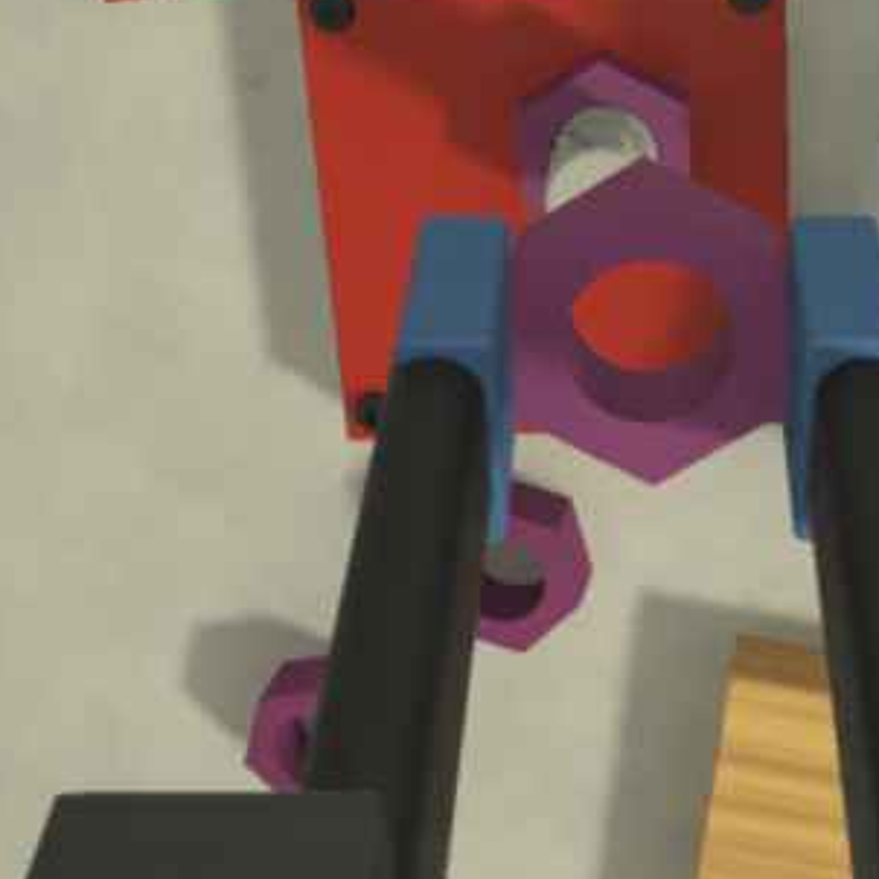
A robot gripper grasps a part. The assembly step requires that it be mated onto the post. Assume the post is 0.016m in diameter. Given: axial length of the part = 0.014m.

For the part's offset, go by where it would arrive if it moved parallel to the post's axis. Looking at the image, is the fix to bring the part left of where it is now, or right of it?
The fix is to bring it left.

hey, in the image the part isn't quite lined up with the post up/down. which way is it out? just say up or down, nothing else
up

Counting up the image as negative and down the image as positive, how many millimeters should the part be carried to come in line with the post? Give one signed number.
+6.4 mm
